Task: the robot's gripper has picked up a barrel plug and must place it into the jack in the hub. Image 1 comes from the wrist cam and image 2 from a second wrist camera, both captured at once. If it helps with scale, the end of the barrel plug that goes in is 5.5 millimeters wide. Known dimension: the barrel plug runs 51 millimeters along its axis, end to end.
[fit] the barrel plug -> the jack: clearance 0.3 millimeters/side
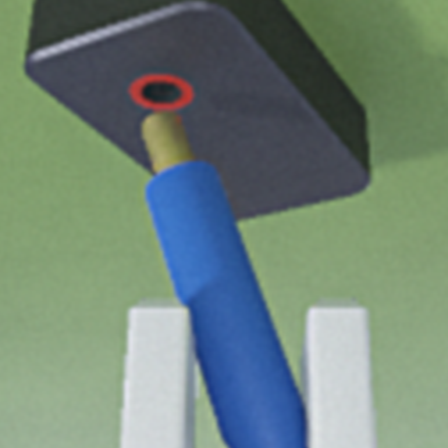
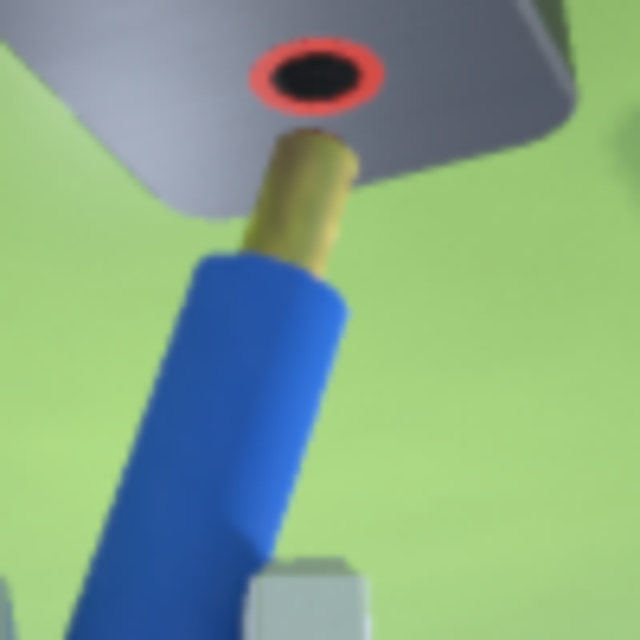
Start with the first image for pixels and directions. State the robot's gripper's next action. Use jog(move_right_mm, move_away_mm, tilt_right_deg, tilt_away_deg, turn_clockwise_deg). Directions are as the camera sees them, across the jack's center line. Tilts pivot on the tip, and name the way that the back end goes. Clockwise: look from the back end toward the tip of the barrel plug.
jog(0.1, 0.6, -18, 6, 0)

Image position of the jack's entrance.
(161, 92)

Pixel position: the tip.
(159, 119)

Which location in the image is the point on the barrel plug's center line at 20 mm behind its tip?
(201, 243)

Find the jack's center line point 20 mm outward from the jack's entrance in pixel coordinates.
(154, 222)

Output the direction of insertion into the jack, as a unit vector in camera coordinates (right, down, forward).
[0.00, -0.86, 0.50]

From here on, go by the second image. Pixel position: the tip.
(319, 144)

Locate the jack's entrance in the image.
(316, 77)

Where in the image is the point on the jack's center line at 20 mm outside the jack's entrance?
(333, 352)

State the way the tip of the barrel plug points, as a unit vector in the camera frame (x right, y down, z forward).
[0.32, -0.86, 0.41]

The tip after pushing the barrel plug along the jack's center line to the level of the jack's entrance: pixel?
(315, 82)

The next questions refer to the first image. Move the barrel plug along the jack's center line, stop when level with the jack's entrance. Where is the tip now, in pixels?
(161, 90)
